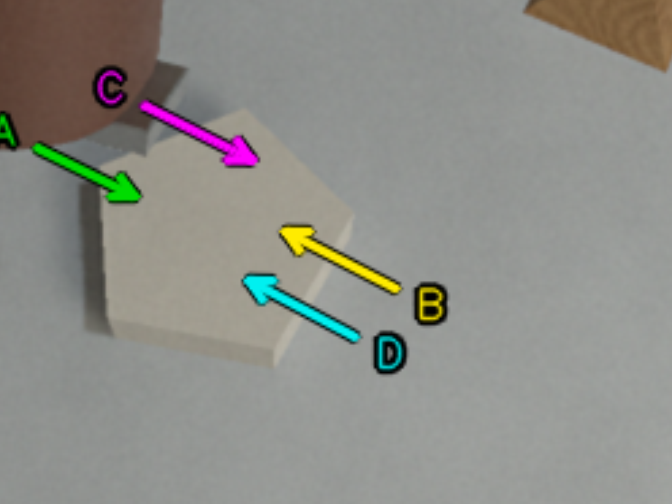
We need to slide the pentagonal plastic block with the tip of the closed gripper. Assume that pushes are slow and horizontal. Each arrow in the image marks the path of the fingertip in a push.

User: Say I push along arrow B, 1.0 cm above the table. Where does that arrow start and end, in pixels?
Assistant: From [395, 288] to [285, 231]

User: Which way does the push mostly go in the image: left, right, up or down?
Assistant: left

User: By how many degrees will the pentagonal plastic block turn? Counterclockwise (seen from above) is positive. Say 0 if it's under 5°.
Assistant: 18
